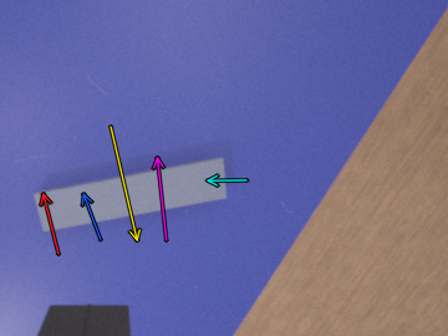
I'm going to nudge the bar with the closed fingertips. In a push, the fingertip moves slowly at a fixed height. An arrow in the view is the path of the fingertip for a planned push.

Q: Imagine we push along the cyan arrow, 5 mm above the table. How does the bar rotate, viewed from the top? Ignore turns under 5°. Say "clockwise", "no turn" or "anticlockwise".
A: no turn
